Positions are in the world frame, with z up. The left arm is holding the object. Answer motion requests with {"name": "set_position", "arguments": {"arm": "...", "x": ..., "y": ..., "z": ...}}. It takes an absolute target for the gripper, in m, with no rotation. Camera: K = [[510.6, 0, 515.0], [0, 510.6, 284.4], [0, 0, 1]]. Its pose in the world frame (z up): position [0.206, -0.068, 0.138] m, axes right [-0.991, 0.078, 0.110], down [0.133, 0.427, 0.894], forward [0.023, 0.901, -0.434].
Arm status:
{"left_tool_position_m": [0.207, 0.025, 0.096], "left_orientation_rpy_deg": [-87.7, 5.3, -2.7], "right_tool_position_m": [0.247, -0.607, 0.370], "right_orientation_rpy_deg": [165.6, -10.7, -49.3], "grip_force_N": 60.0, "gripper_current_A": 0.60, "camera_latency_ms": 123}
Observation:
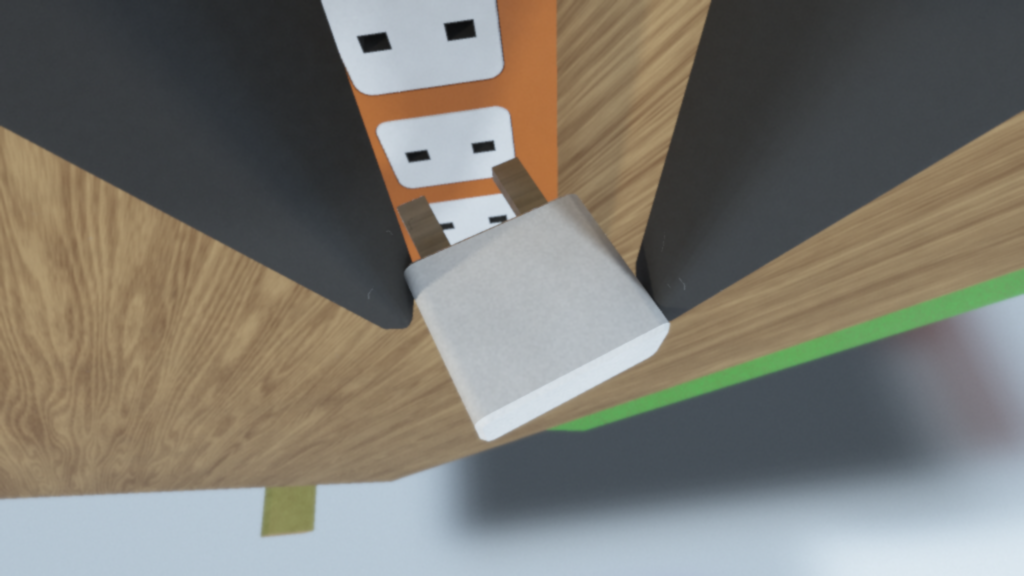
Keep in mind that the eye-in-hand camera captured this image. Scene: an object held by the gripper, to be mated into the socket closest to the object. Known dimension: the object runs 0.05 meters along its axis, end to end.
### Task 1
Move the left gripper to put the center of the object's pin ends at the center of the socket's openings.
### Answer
{"name": "set_position", "arguments": {"arm": "left", "x": 0.214, "y": 0.023, "z": 0.050}}
